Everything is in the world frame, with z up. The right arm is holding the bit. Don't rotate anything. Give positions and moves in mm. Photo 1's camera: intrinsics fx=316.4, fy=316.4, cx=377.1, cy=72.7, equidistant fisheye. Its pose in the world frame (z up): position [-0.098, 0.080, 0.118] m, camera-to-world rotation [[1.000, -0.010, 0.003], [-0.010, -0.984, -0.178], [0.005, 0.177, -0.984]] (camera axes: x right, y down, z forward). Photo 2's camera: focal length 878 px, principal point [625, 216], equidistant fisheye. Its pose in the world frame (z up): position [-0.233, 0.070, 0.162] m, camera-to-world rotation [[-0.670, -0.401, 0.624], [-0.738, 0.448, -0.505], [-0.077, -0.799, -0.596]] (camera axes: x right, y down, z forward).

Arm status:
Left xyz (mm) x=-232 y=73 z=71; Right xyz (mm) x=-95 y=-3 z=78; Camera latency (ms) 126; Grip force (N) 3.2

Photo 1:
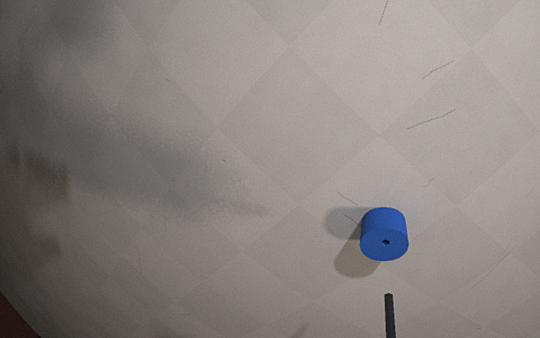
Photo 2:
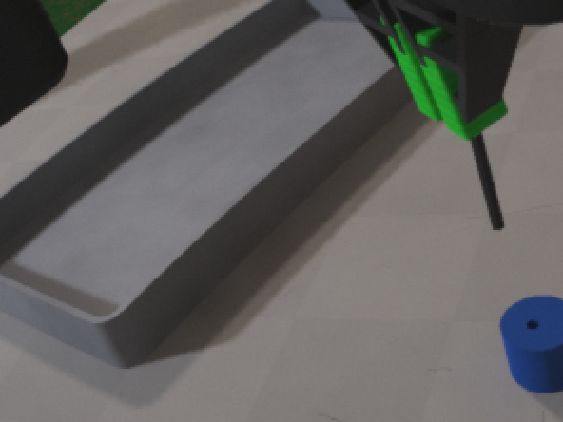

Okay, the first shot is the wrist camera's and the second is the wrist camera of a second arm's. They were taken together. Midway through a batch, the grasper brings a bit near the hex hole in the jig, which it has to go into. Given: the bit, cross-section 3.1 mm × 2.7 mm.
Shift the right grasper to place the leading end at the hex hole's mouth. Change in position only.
x=0 y=-4 z=-32
